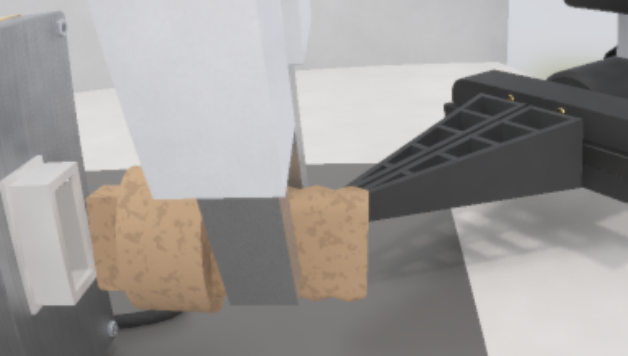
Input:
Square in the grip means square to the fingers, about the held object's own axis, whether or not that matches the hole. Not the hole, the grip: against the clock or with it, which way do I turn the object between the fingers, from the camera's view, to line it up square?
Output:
against

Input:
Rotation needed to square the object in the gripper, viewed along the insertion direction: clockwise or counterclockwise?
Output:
Counterclockwise

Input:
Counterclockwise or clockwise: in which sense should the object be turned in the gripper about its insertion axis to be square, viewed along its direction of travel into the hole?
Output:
Counterclockwise

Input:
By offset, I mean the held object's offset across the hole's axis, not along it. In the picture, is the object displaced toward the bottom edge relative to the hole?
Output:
Yes

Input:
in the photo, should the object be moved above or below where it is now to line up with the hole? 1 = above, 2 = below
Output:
1

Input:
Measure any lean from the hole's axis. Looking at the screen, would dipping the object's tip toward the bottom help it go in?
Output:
Yes

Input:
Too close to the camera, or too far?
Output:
Too close.

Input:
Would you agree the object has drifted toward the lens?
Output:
Yes

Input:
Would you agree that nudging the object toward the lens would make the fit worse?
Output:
Yes
